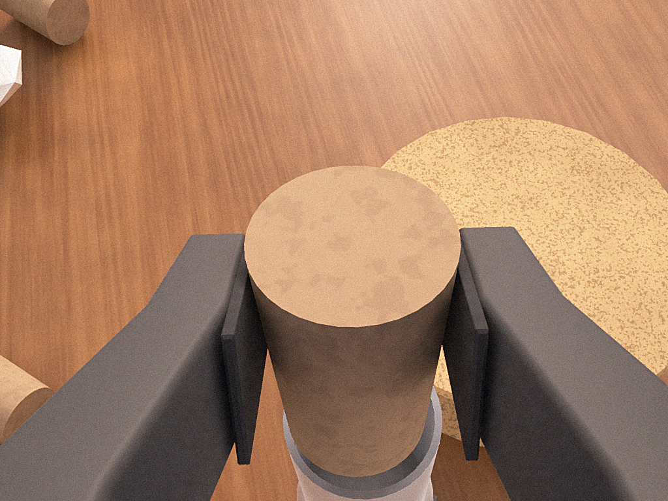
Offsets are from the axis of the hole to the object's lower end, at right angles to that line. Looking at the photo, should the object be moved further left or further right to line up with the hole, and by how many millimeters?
Further right, 1.0 mm
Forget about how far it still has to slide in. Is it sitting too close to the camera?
Yes
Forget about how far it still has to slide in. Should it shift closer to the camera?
No
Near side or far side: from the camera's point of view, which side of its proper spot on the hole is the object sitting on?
Near side
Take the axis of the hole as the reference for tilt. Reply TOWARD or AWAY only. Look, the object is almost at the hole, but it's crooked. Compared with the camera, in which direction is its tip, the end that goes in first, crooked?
TOWARD
